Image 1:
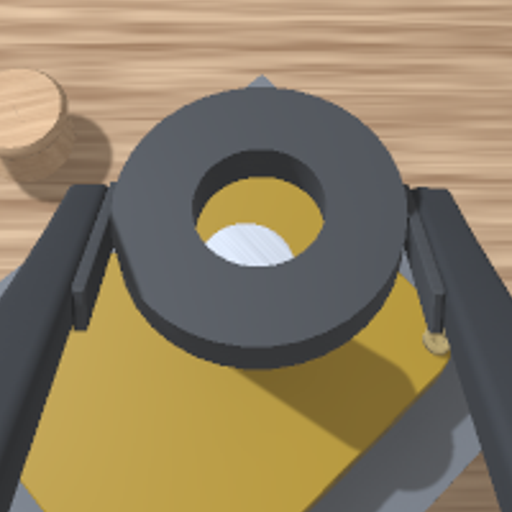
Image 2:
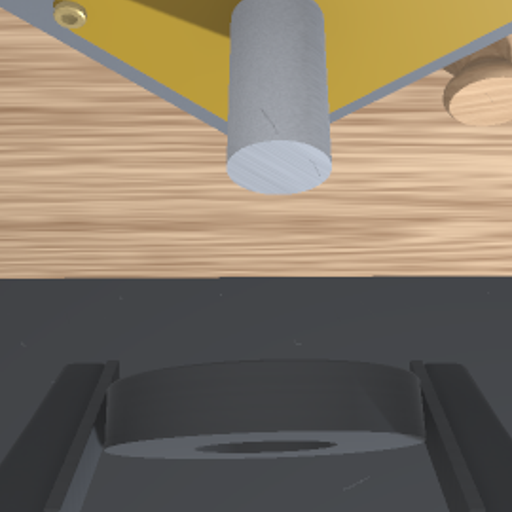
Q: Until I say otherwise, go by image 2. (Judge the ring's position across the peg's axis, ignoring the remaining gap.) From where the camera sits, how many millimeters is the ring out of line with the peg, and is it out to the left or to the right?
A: 2.8 mm, to the left
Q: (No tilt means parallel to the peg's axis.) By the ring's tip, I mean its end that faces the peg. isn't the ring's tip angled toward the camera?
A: yes
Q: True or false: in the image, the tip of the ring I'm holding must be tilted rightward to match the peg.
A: True
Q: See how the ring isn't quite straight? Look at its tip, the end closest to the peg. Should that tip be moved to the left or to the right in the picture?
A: Right
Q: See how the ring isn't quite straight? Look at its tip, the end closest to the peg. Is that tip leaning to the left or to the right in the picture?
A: Left
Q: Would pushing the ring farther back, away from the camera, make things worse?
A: No
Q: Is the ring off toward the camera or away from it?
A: toward
